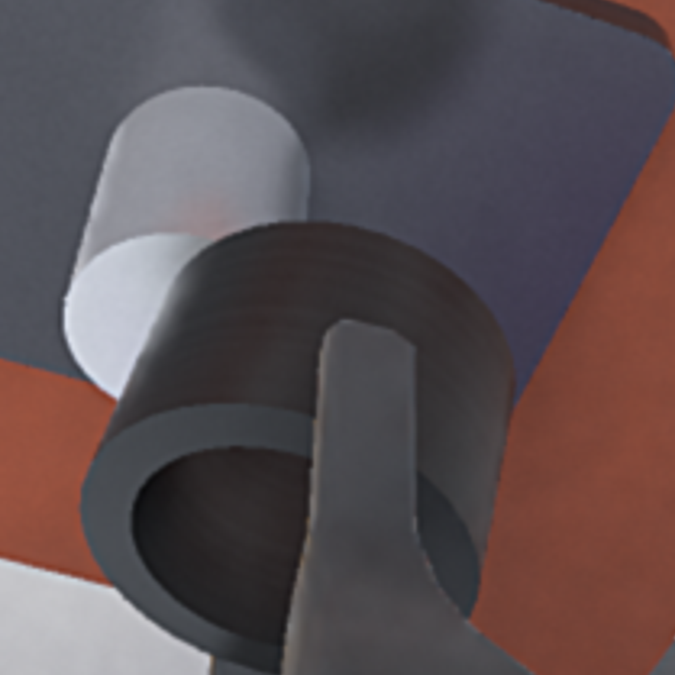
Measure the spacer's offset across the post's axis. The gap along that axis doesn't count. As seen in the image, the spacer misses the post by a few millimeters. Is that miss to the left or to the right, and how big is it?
To the right, 12 mm
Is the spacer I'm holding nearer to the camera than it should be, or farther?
It's nearer than it should be.
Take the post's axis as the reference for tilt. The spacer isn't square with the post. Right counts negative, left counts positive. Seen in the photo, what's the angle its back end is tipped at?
9°
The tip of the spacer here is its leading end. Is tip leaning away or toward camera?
toward
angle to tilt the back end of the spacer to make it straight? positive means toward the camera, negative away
+4°
